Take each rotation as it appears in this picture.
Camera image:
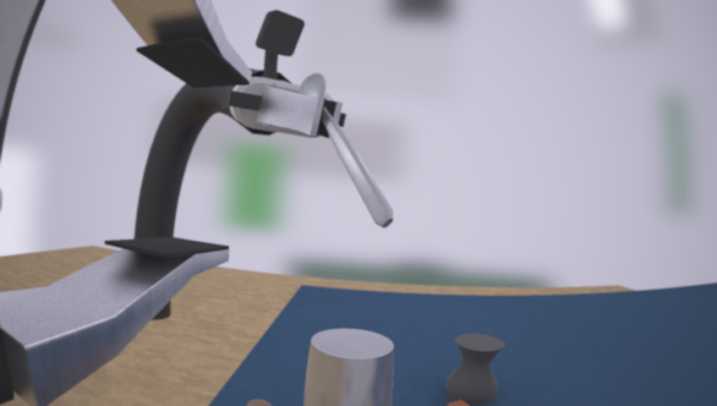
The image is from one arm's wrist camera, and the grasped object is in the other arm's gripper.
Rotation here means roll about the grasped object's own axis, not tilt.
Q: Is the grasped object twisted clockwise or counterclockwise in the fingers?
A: clockwise

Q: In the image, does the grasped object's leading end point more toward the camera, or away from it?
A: toward

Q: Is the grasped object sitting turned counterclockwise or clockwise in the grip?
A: clockwise
